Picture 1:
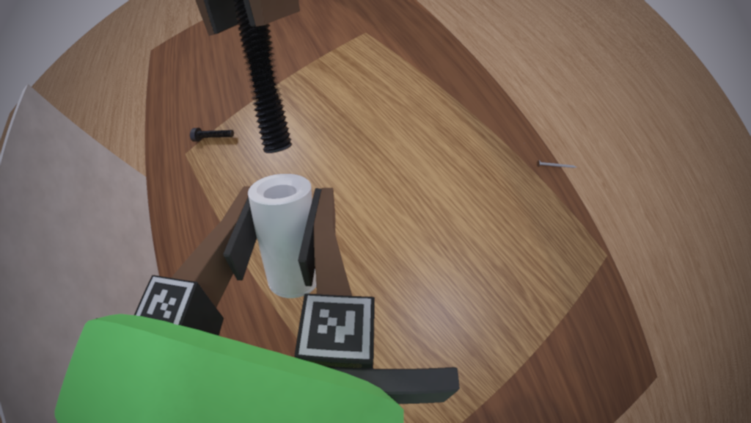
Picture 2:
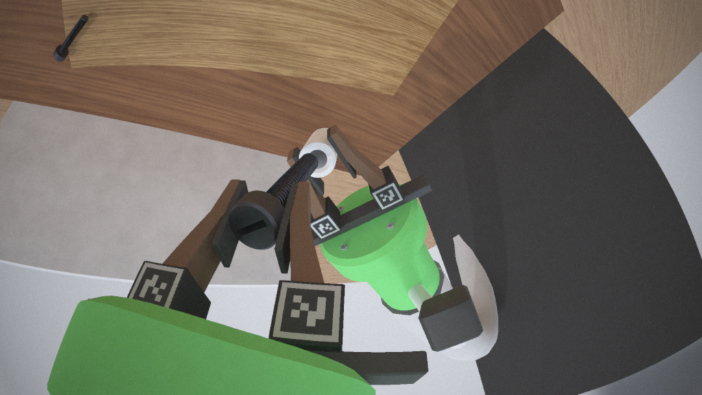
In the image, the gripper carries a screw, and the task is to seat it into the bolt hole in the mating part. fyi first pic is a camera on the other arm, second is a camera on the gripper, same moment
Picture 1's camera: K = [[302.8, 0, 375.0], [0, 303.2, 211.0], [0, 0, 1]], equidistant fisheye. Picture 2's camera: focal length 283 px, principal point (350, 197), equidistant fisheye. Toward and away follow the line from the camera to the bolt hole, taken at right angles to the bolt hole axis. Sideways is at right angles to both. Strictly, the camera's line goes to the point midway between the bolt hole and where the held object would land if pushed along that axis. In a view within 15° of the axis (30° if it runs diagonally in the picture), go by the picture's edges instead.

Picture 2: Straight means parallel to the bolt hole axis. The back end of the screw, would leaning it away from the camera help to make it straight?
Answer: No
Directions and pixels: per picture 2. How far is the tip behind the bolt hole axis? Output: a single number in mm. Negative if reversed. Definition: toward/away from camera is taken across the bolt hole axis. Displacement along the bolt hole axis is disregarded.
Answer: -2
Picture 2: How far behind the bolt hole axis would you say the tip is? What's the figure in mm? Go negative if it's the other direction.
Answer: -2
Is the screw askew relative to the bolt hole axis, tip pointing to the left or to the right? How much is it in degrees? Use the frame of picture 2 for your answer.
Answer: 8° right
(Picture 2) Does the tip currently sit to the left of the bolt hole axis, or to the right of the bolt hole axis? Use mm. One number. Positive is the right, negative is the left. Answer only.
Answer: -3
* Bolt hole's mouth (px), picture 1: (279, 187)
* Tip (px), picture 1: (278, 148)
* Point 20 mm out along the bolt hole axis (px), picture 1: (273, 128)
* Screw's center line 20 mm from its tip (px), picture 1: (264, 87)
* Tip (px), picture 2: (310, 161)
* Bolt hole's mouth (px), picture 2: (317, 160)
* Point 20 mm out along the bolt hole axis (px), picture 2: (312, 172)
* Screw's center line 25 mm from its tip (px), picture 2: (292, 180)
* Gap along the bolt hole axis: 12 mm
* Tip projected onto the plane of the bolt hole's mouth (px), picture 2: (313, 155)
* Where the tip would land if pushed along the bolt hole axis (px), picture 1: (281, 182)
